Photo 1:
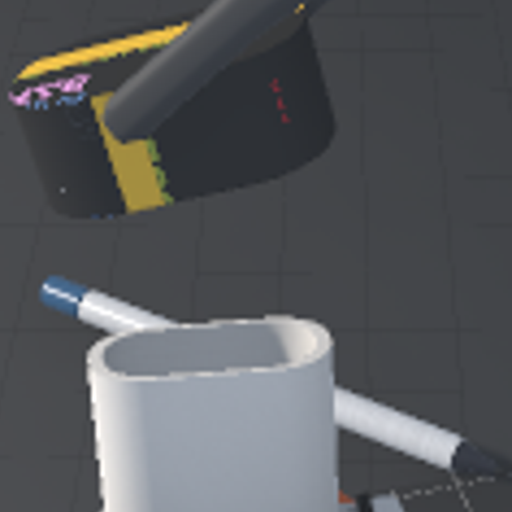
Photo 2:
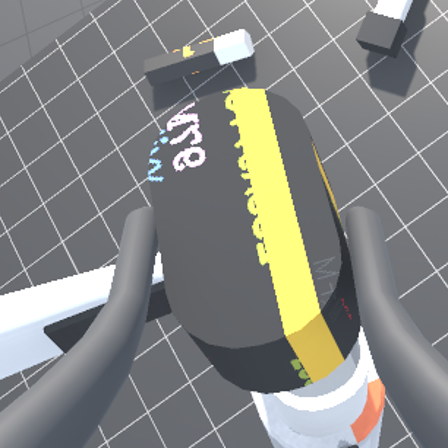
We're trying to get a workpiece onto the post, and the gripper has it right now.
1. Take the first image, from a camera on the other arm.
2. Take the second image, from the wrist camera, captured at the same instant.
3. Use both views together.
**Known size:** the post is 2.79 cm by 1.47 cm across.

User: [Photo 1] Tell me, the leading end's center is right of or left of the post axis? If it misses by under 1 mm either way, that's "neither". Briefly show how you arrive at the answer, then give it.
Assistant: Leading end at [191, 162], post at [209, 348]
Gap along the axis ≈ 22.8 mm
Pushed straight on, it lands at [206, 355]
Its miss has a component of 3.1 px left
Scale that way ≈ 8.79 px/mm
Offset = 3.1 / 8.79 = 0.4 mm
Answer: neither
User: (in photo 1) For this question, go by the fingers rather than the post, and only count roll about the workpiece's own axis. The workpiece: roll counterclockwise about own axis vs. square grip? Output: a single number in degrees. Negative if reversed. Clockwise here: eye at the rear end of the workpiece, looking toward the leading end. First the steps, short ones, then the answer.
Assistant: Across its leading end, its midline runs from [51, 194] to [336, 129]
Square in the fingers, that would run from [58, 181] to [333, 142]
So it's rolled about 11° counterclockwise
Answer: +11
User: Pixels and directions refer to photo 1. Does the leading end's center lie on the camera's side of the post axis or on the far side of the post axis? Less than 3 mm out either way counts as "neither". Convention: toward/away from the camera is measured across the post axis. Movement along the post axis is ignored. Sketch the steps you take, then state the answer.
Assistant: Photo 1: leading end at [191, 162], post at [209, 348]
Photo 2: leading end at [268, 261], post at [295, 308]
Let g be the gap along the axis, d the offset away from photo 1's camera, and s the offset to the right in photo 1
s ≈ -0.4 mm
In photo 1 it looks 20.0 mm out along the axis: 0.91 g + 0.41 d = 20.0
In photo 2 it looks -2.0 mm across the axis (right is positive): 0.98 d + 0.2 s = -2.0
Solving: g = 22.9 mm, d = -2.0 mm
Answer: neither
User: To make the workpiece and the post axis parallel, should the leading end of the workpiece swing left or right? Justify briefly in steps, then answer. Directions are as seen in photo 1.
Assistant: Leading end at [191, 162]
10 mm back along its center line: [165, 78]
If it were straight, that would be at [184, 71]
The difference has a component of 19.8 px left
At about 9.46 px/mm, that's 19.8 / 9.46 = 2.1 mm
Its rear end leans asin(2.1 / 10) = 12° that way, so its leading end points right
Answer: Left
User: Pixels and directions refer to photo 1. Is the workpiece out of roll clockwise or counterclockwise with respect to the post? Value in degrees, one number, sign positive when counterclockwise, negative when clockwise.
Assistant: -8
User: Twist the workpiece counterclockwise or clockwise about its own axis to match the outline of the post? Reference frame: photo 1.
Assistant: Counterclockwise
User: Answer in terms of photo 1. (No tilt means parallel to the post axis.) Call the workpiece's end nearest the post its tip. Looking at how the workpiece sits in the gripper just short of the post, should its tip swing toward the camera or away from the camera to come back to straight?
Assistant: Its tip should swing 6° toward the camera.
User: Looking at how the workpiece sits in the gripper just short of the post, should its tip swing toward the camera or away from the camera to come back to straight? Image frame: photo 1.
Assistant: Its tip should swing 6° toward the camera.
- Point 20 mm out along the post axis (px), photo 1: [196, 180]
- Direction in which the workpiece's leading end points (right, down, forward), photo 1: [0.27, 0.83, 0.49]
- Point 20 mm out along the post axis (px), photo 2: [287, 264]
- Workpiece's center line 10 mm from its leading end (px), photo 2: [247, 221]
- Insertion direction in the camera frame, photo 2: [0.08, 0.47, 0.88]
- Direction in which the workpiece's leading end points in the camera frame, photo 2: [0.25, 0.59, 0.76]
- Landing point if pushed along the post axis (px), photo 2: [280, 311]
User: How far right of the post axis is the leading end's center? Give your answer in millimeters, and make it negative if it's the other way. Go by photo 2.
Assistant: -2.0
